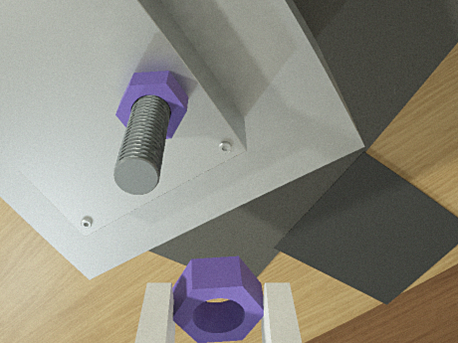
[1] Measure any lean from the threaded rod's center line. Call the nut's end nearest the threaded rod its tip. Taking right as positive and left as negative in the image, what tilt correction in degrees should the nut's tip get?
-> 3°
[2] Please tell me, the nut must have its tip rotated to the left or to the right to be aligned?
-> To the right.
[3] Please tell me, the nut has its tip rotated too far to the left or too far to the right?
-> Too far to the left.
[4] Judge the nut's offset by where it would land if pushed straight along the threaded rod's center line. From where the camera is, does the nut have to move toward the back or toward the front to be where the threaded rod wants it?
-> front
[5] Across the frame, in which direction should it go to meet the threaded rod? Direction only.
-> left
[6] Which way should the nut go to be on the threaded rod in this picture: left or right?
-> left
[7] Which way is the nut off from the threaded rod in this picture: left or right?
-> right
